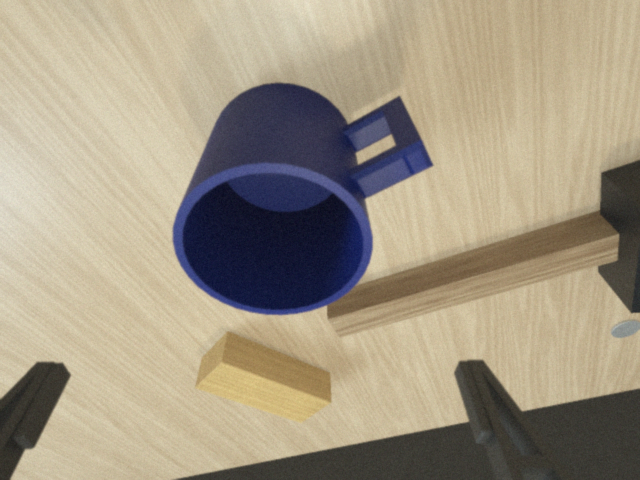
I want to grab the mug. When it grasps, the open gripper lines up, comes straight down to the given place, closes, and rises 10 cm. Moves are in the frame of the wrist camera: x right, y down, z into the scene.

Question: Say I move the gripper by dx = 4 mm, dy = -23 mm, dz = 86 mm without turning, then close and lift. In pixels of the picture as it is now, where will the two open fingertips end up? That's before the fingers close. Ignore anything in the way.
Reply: (191, 261) and (403, 262)

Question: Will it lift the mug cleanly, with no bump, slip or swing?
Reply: No
